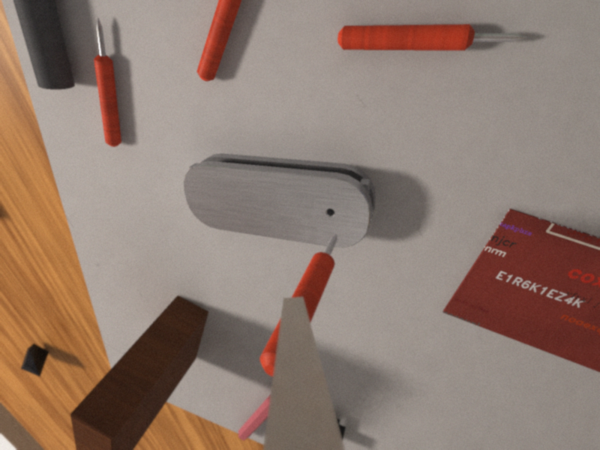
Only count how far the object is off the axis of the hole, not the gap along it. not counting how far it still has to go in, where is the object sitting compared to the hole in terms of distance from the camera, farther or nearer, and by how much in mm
nearer, 6.0 mm

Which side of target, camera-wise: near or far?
Near.

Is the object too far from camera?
No

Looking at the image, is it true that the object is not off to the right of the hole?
No
